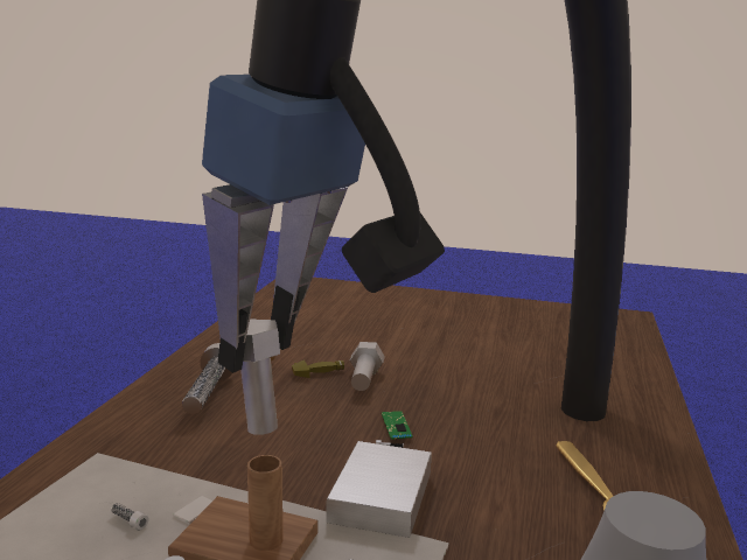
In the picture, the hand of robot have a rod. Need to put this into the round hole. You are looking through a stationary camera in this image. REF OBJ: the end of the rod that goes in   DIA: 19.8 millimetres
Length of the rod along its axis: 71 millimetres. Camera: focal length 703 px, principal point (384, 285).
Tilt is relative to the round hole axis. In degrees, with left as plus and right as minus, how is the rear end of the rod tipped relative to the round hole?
+5°

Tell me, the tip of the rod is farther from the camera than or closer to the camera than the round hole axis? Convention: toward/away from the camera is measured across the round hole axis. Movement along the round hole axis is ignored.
Farther

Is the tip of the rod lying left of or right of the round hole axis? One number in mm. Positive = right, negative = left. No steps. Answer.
-0.7

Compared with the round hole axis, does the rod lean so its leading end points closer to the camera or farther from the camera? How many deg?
Closer, 5 deg

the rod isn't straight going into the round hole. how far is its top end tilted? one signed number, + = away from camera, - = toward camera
+5°

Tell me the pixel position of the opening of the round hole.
(264, 463)

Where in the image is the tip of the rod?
(262, 428)

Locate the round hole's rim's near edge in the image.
(264, 471)

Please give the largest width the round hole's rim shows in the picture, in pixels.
30 px

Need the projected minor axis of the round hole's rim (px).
16 px

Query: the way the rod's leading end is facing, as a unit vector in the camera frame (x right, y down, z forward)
[0.06, 0.97, 0.24]

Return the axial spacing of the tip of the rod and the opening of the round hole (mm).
24.6 mm

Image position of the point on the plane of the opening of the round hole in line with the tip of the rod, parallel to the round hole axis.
(263, 460)
